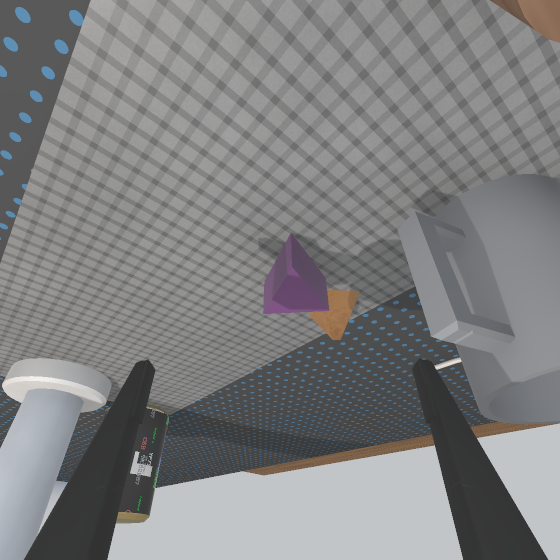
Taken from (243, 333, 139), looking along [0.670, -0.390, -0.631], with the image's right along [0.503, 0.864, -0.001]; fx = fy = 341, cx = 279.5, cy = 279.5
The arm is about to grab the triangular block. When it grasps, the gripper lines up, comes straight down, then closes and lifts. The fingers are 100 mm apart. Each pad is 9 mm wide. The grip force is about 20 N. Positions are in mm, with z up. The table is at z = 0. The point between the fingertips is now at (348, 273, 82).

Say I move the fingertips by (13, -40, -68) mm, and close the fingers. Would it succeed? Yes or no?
Yes

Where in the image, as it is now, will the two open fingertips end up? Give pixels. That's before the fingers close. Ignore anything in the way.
(147, 278) and (320, 277)

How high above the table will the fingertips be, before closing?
14 mm
